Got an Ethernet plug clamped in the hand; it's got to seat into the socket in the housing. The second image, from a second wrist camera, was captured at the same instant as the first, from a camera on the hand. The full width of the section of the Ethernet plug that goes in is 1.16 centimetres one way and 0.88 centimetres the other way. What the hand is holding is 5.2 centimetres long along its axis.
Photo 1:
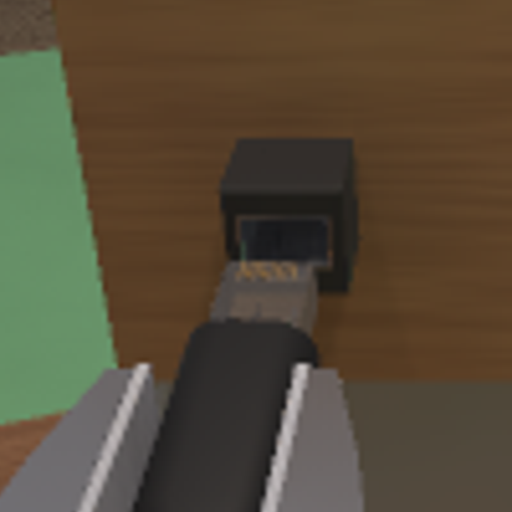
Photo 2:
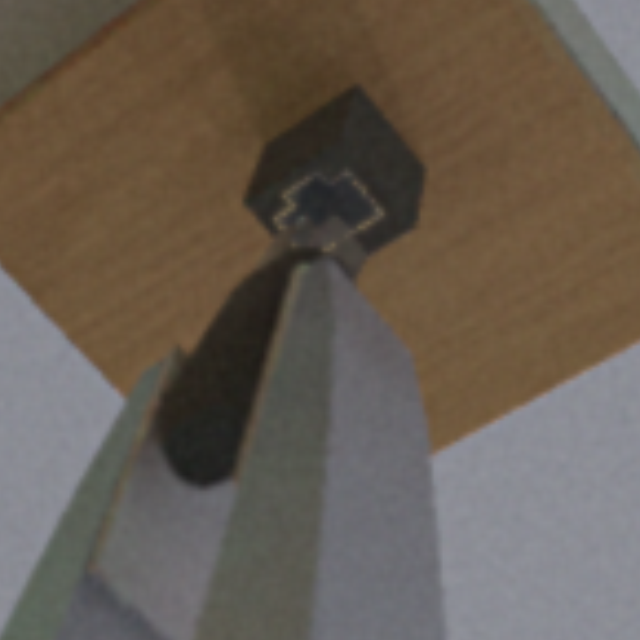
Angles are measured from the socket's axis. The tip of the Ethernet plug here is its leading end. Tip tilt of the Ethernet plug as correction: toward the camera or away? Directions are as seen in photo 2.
As correction, the tip should be tilted 8.0° toward the camera.

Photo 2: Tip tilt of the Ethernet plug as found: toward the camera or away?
As found, the tip is tilted 8.0° away from the camera.

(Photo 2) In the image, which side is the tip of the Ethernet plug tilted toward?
Right

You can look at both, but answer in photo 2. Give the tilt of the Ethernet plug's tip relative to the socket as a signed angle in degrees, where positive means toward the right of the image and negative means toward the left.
+5.5°

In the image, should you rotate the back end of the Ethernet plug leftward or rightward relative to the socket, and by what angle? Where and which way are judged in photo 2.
Rightward, 5.5°
